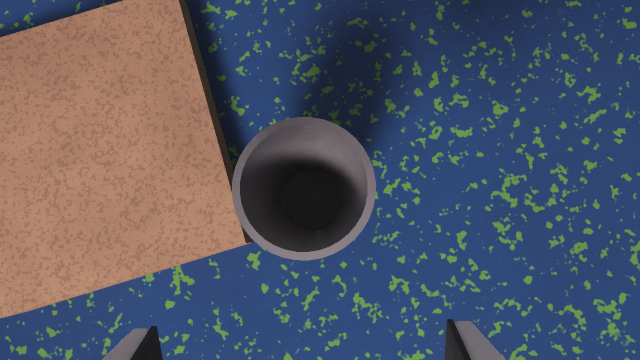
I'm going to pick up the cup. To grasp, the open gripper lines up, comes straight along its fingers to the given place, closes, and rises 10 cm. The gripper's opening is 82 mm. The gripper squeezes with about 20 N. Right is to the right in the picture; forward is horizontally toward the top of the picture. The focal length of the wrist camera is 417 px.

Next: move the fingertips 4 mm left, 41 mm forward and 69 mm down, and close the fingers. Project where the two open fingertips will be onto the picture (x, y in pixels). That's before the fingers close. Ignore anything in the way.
[217, 218] and [393, 213]

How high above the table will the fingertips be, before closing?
60 mm

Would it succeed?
Yes

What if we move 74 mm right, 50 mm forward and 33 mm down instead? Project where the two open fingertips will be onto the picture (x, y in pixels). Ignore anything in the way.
[395, 188] and [614, 182]

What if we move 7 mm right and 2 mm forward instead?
[187, 342] and [470, 336]

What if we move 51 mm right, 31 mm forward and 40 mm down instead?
[335, 239] and [547, 233]

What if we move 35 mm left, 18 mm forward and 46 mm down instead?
[123, 272] and [324, 266]

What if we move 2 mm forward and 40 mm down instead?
[203, 316] and [417, 311]
